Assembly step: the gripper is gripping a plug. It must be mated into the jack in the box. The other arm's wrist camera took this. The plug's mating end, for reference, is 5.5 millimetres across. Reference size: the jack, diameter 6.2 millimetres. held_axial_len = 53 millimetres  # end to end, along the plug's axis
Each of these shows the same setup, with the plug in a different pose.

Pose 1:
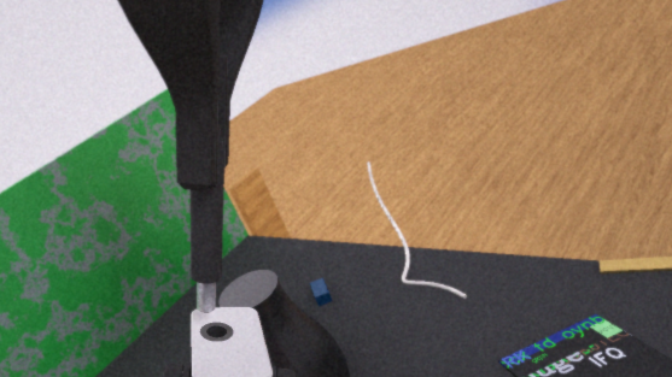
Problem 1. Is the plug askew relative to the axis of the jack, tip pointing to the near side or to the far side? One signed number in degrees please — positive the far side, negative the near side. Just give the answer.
0
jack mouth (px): (216, 331)
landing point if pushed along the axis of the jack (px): (205, 330)

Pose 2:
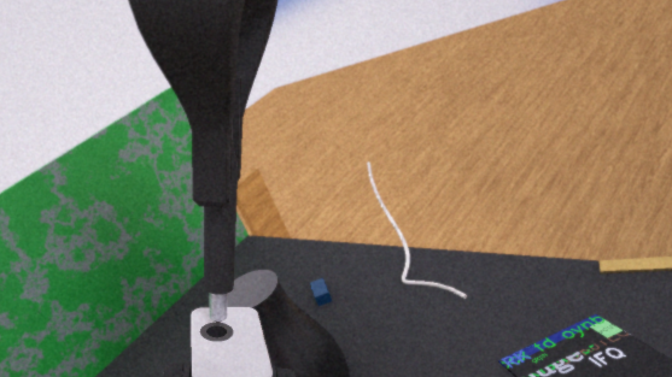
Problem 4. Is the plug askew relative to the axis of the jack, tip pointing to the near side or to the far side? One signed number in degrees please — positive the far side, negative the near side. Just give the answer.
1
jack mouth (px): (216, 331)
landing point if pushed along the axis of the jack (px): (217, 326)

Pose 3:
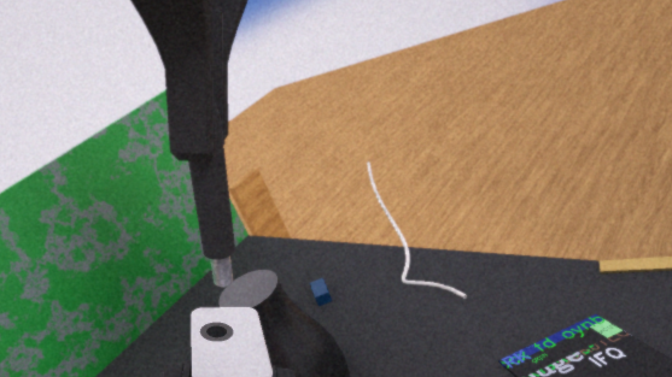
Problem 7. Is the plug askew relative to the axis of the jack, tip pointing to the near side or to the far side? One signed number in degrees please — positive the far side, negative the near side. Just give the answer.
9
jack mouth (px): (216, 331)
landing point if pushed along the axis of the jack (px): (222, 332)

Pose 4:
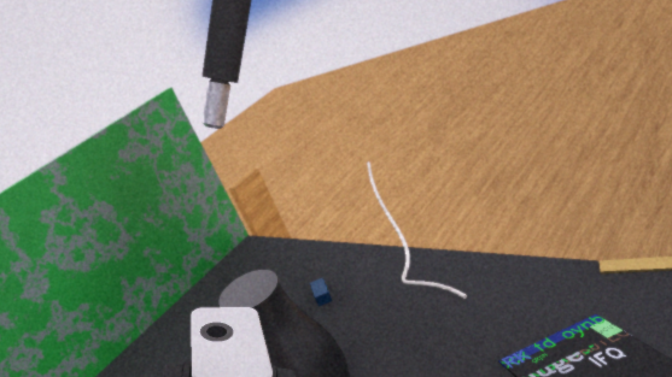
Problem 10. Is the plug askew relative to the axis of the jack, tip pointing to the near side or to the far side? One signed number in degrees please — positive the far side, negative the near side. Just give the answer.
-6
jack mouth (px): (216, 331)
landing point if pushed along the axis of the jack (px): (210, 328)

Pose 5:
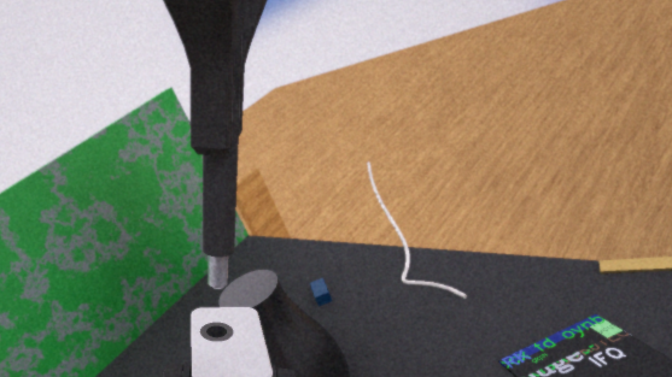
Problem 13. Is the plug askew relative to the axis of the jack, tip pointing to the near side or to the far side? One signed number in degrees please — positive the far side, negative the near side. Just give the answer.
0
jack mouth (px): (216, 331)
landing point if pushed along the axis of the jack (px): (216, 331)
